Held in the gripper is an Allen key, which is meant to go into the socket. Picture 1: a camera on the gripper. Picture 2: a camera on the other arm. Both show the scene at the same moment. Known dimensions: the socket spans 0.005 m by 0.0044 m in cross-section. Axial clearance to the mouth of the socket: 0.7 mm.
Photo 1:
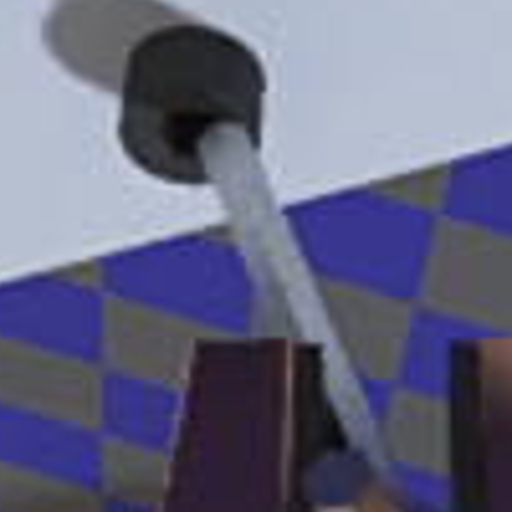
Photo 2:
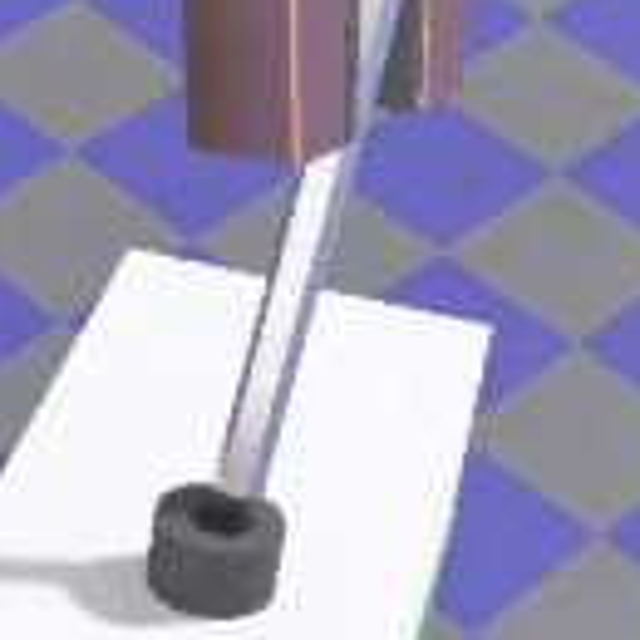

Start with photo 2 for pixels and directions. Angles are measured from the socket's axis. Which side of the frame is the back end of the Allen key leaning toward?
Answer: Right

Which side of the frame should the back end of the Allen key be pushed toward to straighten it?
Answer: Left

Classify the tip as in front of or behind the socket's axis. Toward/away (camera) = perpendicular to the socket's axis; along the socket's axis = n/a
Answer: behind

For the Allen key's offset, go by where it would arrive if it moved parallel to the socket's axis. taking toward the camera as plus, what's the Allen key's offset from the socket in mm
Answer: -2.3 mm

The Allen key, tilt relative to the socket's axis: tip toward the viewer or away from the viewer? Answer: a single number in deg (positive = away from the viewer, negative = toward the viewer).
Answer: -19

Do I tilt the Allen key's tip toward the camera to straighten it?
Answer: No.
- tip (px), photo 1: [223, 140]
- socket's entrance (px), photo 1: [189, 136]
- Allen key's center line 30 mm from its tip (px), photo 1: [353, 443]
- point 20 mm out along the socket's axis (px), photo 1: [167, 354]
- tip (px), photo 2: [235, 494]
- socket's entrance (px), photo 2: [220, 516]
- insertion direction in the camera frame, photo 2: [-0.12, 0.79, 0.60]
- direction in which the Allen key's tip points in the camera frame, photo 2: [-0.25, 0.92, 0.30]
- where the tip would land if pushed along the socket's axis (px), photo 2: [234, 502]
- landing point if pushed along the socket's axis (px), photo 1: [223, 133]

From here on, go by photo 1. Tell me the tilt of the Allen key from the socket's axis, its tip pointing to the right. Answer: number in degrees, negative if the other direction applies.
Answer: -19

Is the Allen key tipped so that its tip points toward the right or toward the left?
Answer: Its tip points toward the left.

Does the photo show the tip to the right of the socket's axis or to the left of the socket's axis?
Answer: right

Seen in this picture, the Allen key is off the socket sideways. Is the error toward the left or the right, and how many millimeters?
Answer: Toward the right, 2.4 mm
